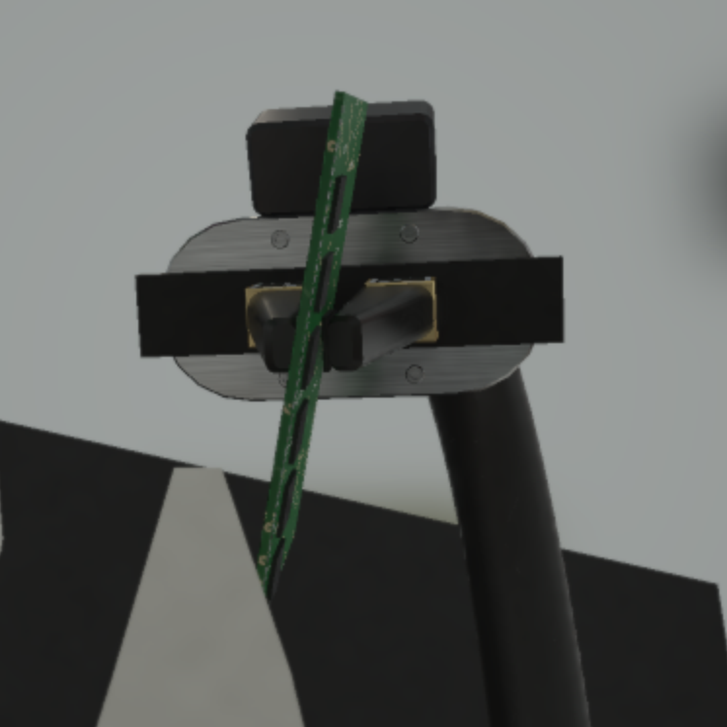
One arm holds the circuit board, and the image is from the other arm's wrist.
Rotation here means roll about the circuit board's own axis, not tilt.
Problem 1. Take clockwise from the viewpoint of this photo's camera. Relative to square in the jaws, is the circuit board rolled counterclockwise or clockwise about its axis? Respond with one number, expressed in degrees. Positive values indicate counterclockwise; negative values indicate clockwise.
-13
